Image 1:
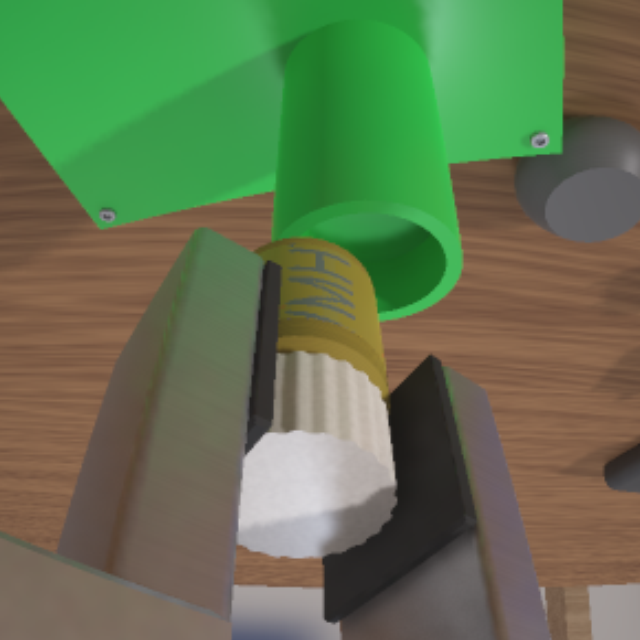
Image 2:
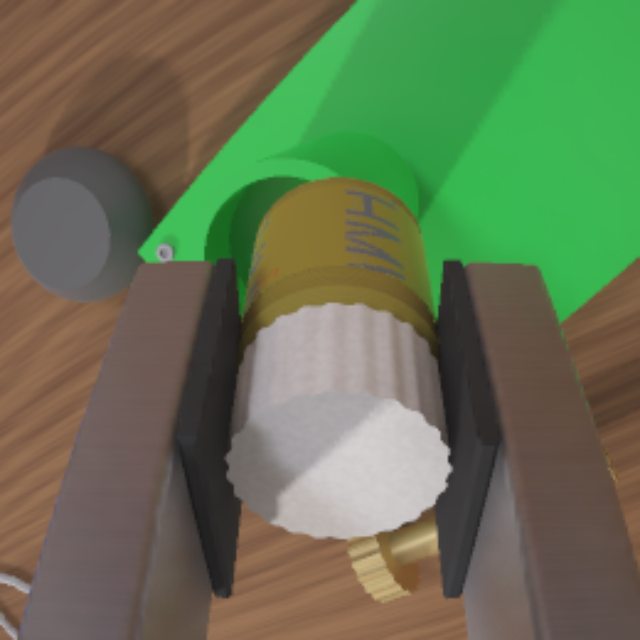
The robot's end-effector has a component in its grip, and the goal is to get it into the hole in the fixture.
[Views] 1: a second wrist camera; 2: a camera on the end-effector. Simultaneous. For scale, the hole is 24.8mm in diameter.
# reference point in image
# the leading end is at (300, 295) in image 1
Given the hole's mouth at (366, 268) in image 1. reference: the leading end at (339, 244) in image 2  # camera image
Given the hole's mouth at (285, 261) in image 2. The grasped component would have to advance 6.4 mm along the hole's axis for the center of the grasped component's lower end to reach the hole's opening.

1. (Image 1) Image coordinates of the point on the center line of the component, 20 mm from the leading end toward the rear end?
(299, 382)
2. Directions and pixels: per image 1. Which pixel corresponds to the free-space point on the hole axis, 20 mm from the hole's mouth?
(370, 380)
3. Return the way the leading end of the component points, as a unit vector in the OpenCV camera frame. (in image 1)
[0.00, -0.71, 0.71]
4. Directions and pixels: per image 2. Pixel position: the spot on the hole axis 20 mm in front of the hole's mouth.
(243, 303)
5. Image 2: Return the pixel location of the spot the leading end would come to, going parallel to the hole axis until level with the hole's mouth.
(348, 234)
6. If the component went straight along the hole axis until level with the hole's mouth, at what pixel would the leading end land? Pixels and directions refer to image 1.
(301, 262)
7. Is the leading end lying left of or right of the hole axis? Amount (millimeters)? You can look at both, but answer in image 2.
9.0 mm right
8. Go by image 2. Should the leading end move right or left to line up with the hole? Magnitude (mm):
9.0 mm left
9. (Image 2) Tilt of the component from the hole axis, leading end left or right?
left
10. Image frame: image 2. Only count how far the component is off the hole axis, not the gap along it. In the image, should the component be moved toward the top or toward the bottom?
Bottom
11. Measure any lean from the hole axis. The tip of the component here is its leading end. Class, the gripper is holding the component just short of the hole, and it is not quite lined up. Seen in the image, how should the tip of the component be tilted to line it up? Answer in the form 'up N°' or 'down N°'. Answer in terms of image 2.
down 18°
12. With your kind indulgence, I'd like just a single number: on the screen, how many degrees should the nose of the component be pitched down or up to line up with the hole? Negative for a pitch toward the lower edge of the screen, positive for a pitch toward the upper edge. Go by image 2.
-18°
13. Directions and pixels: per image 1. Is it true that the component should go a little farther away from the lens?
Yes
